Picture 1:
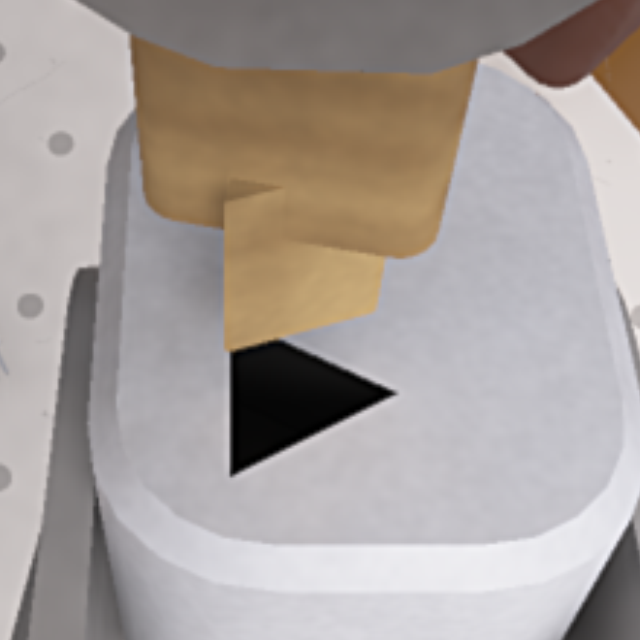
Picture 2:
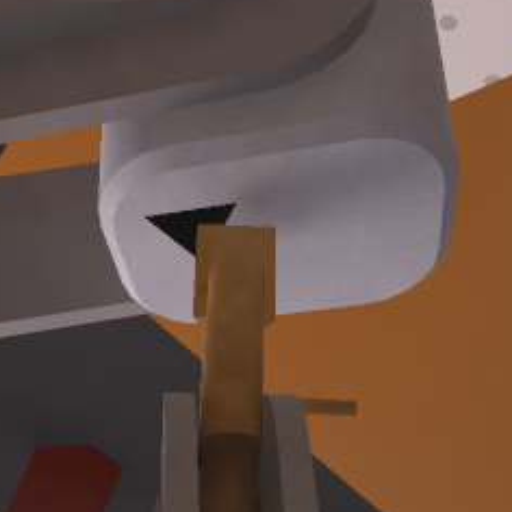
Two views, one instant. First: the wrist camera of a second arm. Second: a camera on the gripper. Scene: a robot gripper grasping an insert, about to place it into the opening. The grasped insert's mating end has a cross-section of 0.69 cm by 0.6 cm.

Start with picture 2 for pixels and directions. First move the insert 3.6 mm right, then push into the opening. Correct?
Not yet. That move goes the wrong way. Tilt the insert's rear end 3 degrees right, pivoting on its leading end. Roll it 13 degrees counterclockwise, as seen from its rear end. Move the insert 3.6 mm left. Then guide it straight in.
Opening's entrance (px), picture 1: (286, 393)
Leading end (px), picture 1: (285, 298)
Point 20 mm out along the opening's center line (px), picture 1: (310, 20)
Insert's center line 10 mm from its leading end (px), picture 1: (296, 139)
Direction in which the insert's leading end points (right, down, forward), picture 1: [0.02, 0.51, 0.86]
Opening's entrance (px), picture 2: (194, 228)
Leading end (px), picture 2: (234, 240)
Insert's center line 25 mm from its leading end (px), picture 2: (226, 490)
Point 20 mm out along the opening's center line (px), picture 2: (195, 416)
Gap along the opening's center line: 2.0 mm
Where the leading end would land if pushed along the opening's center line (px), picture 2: (234, 222)
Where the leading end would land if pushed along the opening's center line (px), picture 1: (284, 326)
